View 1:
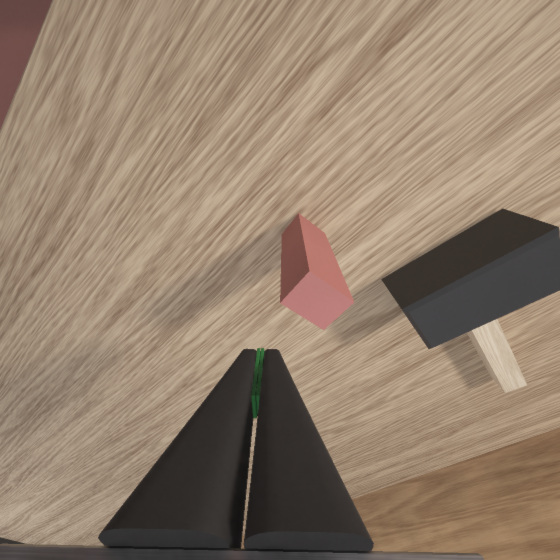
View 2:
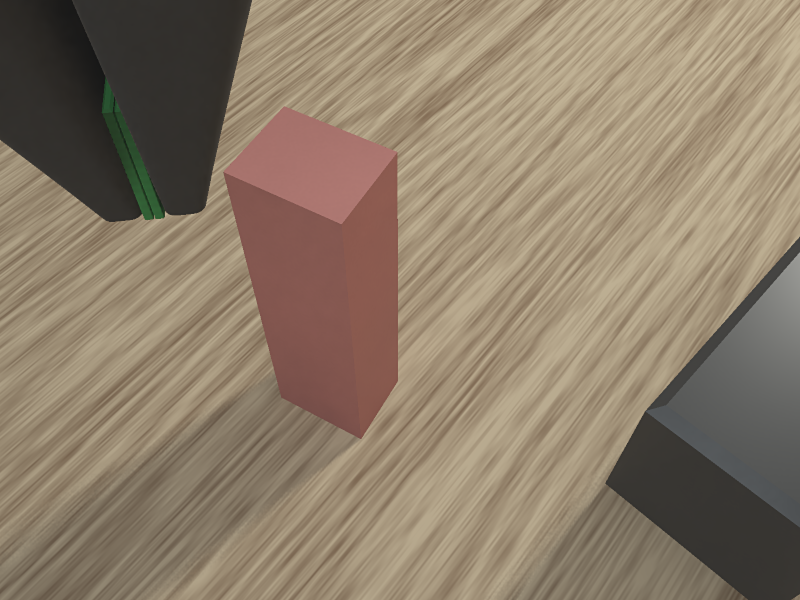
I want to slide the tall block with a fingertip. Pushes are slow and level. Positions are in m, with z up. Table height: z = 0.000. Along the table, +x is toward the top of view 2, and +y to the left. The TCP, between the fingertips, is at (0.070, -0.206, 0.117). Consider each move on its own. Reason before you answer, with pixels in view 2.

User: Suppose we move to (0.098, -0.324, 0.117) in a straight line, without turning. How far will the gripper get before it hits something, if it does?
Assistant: Path of the gripper's tip: (156, 189) to (791, 80)
Height above the table: 0.117 m to 0.117 m
Nothing is in the way.
Answer: All the way

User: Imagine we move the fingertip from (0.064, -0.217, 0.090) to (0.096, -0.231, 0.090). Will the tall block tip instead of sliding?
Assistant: Center of mass: (328, 297)
Path: (241, 304) to (321, 183)
The push is 0.090 m up, and the edge of the base is 0.011 m past the center of mass.
Tipping takes table friction over about 0.1, and most tables have more.
Answer: Yes
